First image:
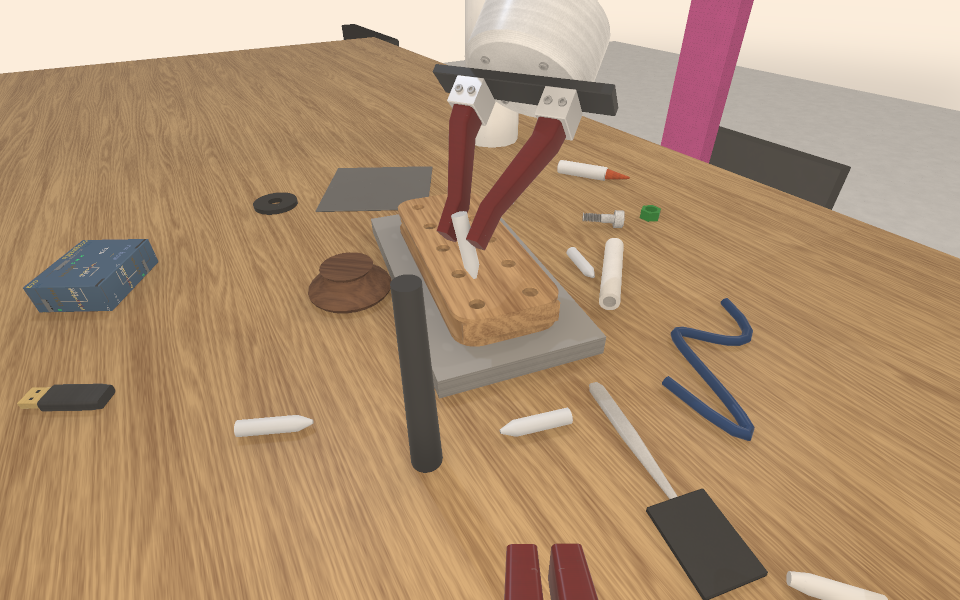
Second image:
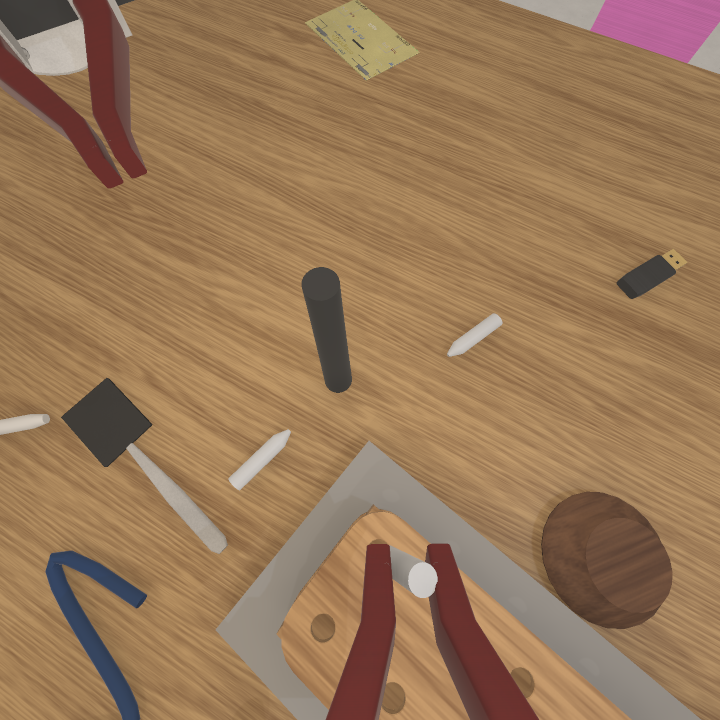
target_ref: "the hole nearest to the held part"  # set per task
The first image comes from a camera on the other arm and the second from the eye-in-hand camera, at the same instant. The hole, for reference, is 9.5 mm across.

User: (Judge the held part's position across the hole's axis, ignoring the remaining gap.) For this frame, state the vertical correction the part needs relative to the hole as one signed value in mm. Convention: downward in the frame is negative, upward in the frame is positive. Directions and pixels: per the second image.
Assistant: -2 mm
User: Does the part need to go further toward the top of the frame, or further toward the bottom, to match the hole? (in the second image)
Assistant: Further toward the bottom
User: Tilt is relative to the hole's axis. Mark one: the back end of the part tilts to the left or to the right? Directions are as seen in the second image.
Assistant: right
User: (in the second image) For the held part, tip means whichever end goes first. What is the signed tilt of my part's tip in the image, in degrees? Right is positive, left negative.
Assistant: -14.1°
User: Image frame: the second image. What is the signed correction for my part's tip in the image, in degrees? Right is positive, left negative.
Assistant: 14.1°
